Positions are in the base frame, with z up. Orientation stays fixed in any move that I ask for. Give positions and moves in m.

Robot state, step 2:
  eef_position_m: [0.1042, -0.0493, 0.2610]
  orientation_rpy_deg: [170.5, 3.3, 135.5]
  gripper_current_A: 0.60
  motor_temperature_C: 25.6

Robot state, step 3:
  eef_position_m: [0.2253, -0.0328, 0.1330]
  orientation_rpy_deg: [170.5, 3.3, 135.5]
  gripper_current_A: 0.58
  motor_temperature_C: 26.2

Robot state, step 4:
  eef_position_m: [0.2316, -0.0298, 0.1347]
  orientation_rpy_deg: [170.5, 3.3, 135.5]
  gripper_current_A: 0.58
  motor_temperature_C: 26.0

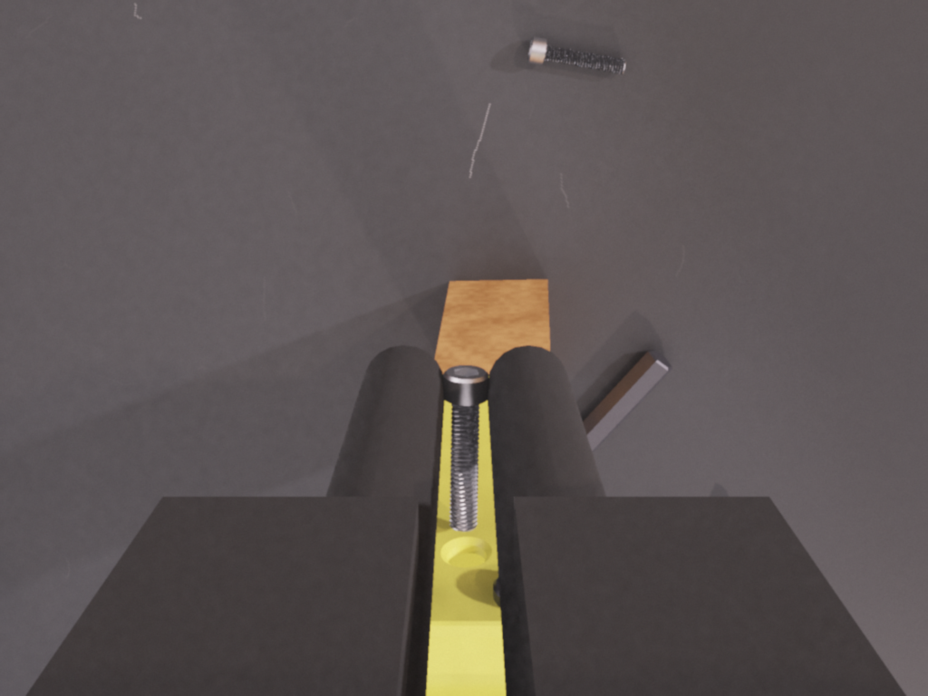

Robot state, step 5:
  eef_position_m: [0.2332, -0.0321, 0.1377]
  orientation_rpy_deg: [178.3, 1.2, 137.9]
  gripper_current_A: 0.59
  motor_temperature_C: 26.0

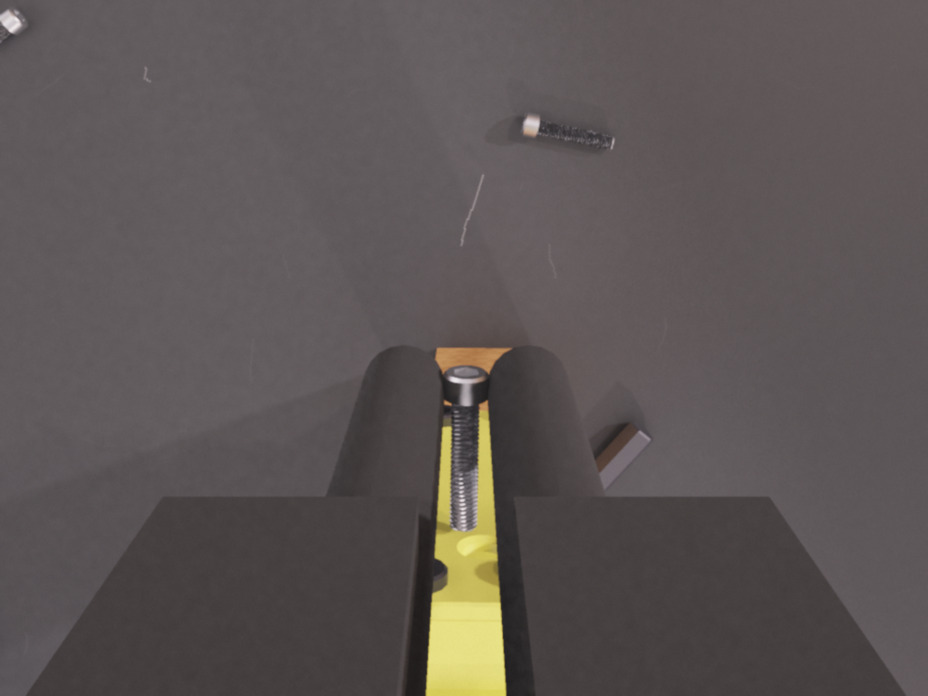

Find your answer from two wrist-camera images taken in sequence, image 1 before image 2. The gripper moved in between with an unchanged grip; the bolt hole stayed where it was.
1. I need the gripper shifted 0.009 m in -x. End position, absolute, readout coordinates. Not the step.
[0.2242, -0.0321, 0.1377]

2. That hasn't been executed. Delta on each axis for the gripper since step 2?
[0.1290, 0.0172, -0.1233]
